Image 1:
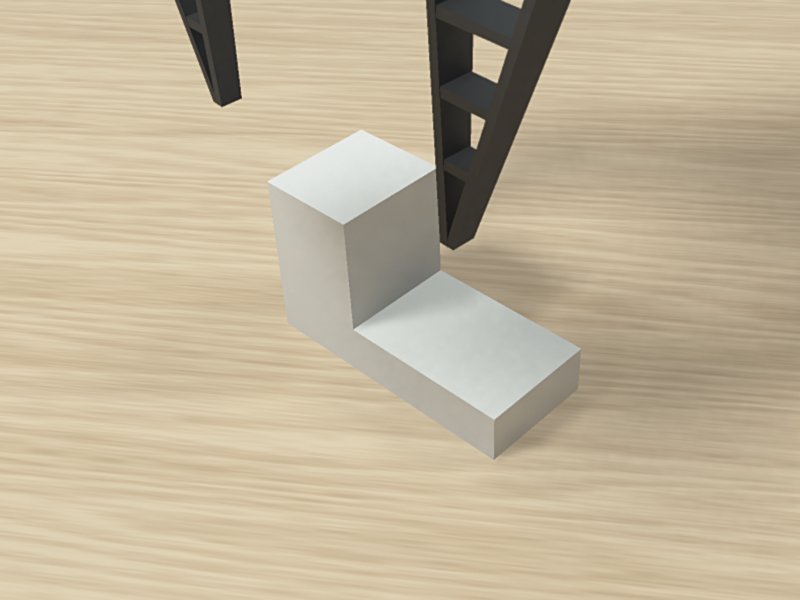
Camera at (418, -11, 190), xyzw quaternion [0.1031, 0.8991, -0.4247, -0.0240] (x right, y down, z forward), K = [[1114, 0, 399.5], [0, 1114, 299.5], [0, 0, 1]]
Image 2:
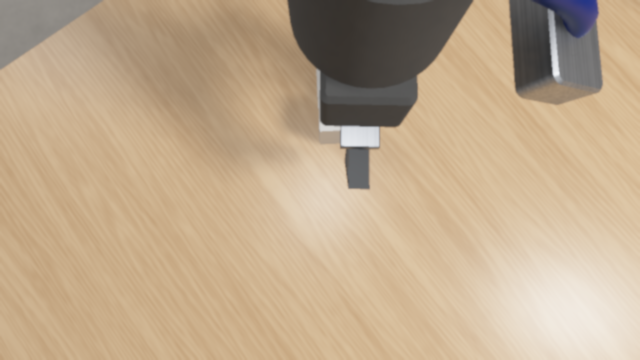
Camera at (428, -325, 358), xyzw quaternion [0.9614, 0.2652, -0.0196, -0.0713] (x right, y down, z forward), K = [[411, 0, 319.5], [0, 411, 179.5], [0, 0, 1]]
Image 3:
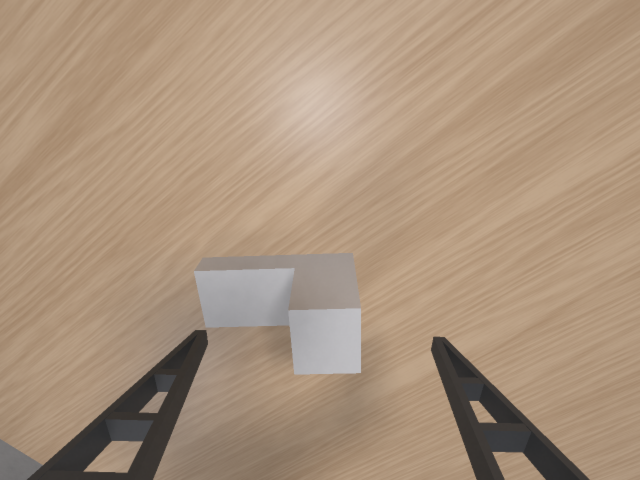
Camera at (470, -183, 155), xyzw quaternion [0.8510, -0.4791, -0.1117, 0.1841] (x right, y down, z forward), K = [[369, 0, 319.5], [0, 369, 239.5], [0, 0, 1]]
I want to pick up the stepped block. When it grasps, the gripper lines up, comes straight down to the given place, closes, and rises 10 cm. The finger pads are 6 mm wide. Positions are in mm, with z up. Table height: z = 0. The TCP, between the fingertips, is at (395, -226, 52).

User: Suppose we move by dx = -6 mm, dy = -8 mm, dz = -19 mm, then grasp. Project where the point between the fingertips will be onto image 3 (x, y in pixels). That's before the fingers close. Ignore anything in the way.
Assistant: (328, 327)

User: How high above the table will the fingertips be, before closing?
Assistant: 33 mm

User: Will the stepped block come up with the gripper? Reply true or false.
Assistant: true

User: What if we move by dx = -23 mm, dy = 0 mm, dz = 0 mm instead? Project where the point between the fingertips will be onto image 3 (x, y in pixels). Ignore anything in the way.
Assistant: (287, 382)

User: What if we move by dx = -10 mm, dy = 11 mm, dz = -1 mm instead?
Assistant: (278, 345)

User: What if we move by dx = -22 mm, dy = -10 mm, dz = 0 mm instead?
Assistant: (311, 389)

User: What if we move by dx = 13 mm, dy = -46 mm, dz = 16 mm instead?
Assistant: (460, 406)
